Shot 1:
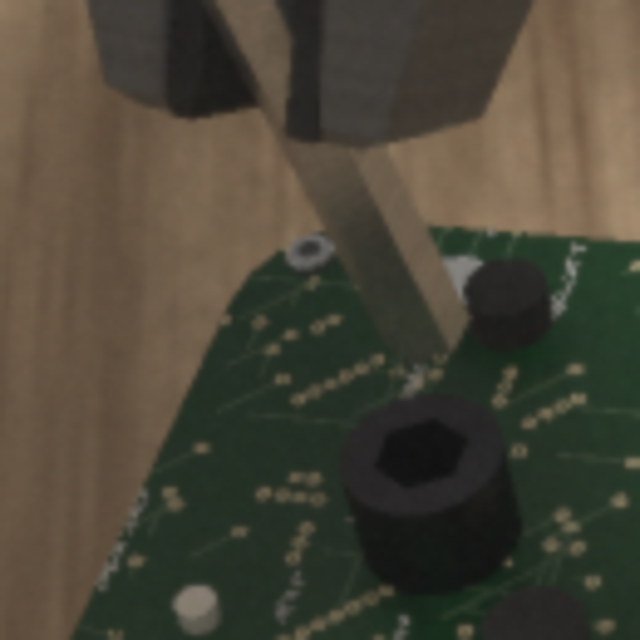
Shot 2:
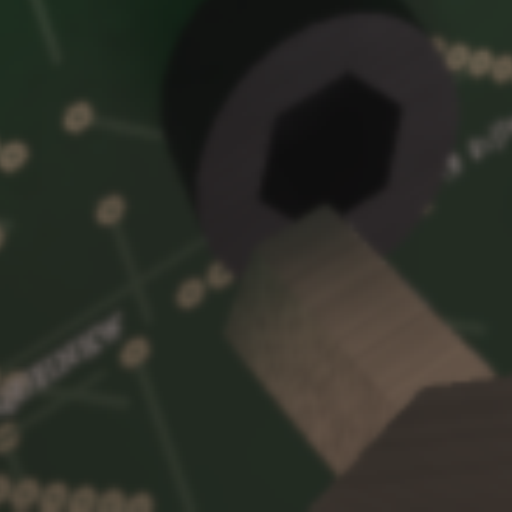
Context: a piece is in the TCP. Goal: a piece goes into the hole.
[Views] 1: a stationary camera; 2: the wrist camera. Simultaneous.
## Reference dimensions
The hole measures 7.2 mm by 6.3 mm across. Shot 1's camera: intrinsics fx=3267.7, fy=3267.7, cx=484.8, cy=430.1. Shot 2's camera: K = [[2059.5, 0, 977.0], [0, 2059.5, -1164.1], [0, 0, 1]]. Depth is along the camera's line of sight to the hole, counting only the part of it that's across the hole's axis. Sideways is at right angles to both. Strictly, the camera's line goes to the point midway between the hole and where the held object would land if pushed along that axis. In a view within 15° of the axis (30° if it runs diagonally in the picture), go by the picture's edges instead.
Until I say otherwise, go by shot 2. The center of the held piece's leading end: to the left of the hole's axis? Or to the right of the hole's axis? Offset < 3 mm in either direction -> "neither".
left
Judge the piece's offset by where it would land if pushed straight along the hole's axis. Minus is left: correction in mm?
3.7 mm
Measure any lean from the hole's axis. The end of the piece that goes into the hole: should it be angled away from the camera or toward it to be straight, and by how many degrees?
Away from the camera, 7°
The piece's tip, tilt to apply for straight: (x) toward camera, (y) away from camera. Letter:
y
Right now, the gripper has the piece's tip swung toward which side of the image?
Left
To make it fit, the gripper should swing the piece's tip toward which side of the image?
Right
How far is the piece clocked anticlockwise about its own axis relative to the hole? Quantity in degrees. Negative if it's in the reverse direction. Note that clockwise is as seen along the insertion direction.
-9
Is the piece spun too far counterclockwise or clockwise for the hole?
Clockwise
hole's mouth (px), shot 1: [421, 453]
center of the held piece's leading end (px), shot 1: [428, 331]
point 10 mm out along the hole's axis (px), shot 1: [397, 356]
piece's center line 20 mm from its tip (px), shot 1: [338, 156]
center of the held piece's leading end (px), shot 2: [294, 284]
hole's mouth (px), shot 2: [332, 152]
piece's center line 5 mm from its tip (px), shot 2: [347, 343]
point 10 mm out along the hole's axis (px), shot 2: [392, 260]
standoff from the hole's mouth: 8.9 mm
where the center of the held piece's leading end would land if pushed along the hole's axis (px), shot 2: [246, 183]
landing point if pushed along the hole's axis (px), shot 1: [448, 417]
